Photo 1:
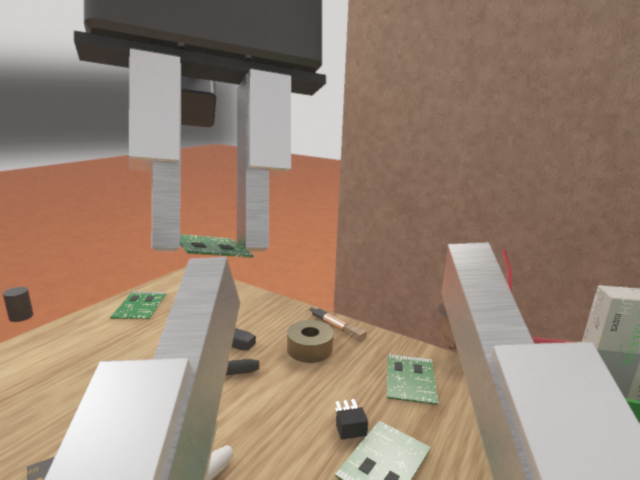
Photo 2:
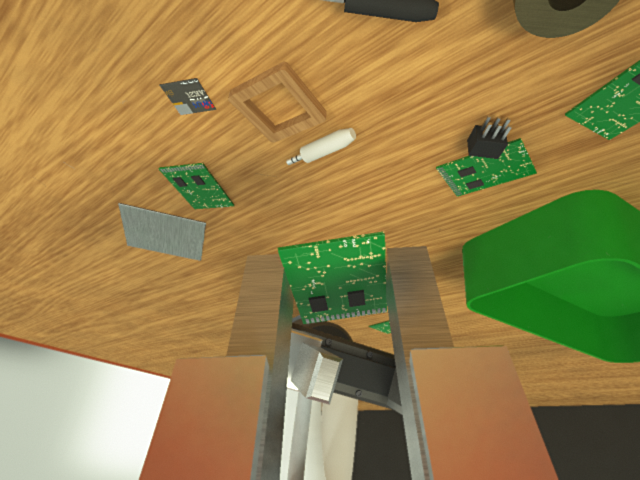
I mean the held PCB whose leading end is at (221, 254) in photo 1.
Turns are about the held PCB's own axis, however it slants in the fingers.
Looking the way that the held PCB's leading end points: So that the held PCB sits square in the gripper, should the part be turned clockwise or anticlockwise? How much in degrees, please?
Clockwise, 5°
